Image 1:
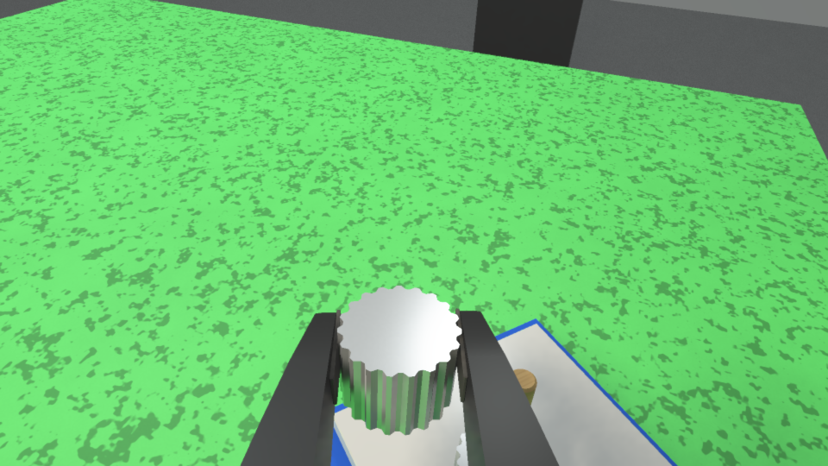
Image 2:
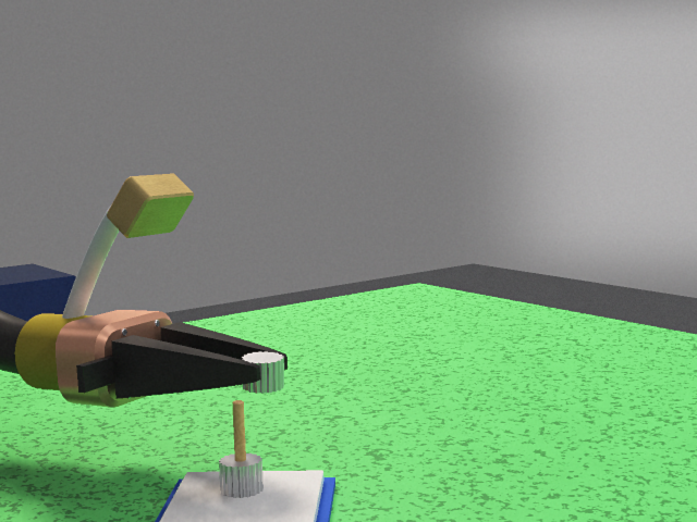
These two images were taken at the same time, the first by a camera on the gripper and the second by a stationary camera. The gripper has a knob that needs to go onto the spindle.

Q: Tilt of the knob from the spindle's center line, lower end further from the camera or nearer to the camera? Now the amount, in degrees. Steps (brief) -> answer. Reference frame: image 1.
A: If it were straight, the knob would be seen about 35° from end-on
It's seen about 38° from end-on
Its upper end leans 38 - 35 = 3° further from the camera, so its lower end points nearer to the camera
So: 3° nearer

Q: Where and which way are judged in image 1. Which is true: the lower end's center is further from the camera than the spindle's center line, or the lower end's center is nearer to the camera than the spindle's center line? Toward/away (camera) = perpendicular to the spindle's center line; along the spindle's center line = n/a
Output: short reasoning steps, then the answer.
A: Image 1: lower end at (396, 385), spindle at (523, 378)
Image 2: lower end at (263, 387), spindle at (237, 401)
Let g be the gap along the axis, d the offset away from image 1's camera, and s the offset to the right in image 1
s ≈ -30.0 mm
In image 1 it looks -10.7 mm out along the axis: 0.62 g + 0.77 d + 0.14 s = -10.7
In image 2 it looks 8.3 mm out along the axis: 0.96 g - 0.21 d - 0.18 s = 8.3
Solving: g = 1.0 mm, d = -9.2 mm
So: Nearer

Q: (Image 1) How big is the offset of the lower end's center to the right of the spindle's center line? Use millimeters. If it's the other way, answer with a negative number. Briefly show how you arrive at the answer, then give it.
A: Lower end at (396, 385), spindle at (523, 378)
Gap along the axis ≈ 1.0 mm
Pushed straight on, it lands at (396, 387)
Its miss has a component of 123.9 px to the left
Scale that way ≈ 4.13 px/mm
Offset = 123.9 / 4.13 = 30.0 mm
So: -30.0
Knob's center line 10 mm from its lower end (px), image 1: (398, 357)
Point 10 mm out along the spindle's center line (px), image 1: (530, 352)
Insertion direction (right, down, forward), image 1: [-0.03, 0.78, 0.62]
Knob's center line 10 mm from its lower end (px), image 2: (263, 372)
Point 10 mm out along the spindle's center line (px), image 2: (237, 385)
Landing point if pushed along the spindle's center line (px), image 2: (263, 388)

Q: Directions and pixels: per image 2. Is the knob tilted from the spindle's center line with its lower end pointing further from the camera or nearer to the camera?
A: Further
